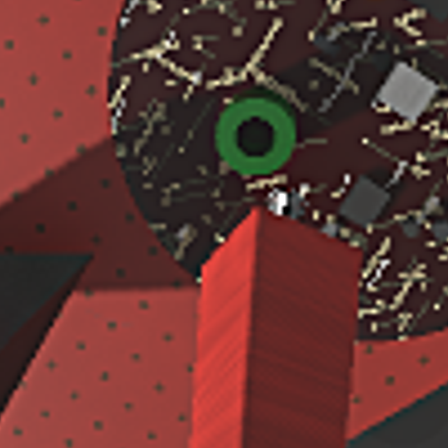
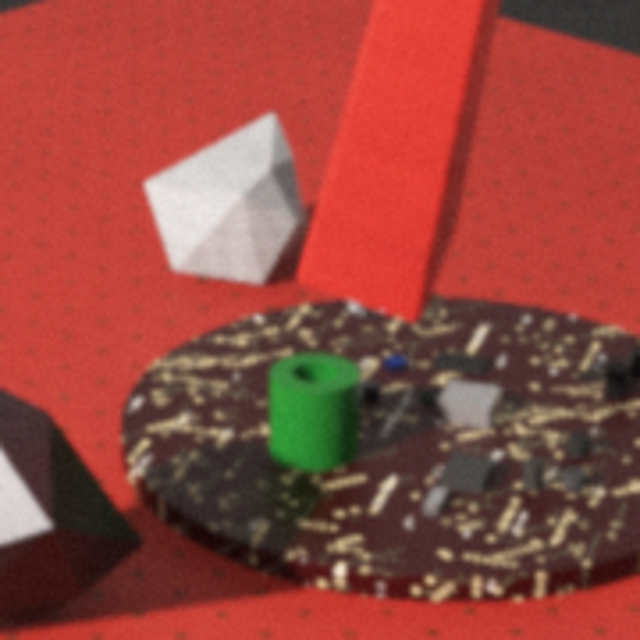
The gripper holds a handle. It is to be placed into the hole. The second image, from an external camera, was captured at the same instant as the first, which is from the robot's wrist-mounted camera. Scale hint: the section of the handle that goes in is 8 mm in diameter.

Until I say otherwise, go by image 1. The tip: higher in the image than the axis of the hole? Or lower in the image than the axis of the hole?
lower

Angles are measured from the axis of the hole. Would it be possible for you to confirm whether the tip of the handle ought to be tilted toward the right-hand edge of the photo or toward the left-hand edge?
It ought to be tilted toward the left-hand edge.

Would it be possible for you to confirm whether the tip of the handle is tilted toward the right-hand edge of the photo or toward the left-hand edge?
It is tilted toward the right-hand edge.

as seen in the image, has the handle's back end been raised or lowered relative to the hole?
it's been lowered.

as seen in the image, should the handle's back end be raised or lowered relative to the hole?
it should be raised.
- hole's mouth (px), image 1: (255, 137)
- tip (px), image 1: (286, 200)
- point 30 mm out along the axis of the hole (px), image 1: (248, 168)
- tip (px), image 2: (367, 298)
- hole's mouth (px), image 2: (315, 372)
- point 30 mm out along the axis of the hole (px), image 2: (318, 224)
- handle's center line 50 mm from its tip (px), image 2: (405, 138)
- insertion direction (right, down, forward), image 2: [-0.01, 0.92, 0.39]
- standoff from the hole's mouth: 1.9 cm
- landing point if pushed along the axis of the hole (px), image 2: (364, 390)
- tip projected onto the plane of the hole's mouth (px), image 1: (287, 179)

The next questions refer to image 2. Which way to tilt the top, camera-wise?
Away from the camera.
